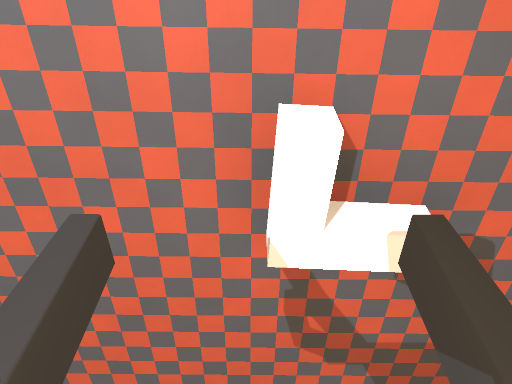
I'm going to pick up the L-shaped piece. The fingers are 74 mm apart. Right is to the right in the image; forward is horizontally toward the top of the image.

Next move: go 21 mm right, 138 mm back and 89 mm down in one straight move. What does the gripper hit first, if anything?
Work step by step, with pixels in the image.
Path of the gripper's tip: (256, 240) to (289, 308)
Height above the table: 112 mm to 23 mm
Nothing is in the way.
Answer: Nothing
